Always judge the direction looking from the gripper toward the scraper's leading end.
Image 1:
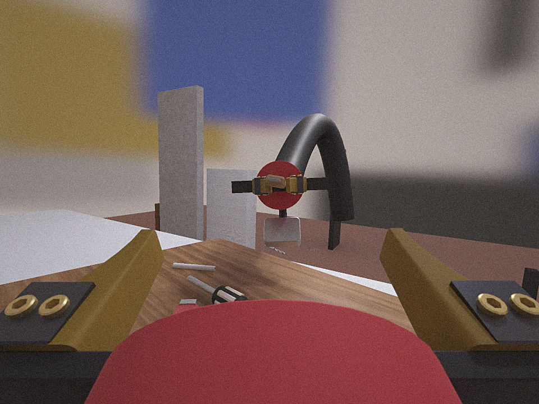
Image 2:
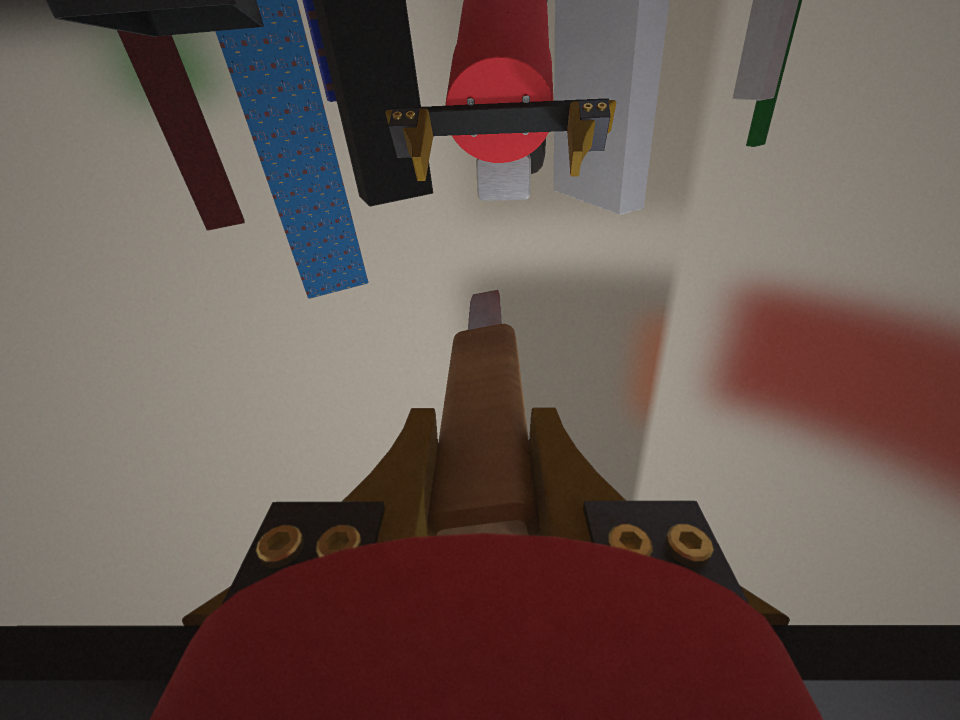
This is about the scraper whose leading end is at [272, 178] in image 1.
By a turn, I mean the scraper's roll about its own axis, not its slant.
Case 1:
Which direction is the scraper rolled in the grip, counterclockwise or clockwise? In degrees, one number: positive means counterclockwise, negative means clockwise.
12

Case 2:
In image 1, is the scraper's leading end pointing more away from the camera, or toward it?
toward

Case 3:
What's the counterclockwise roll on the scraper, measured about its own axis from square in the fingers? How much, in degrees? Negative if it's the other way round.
12
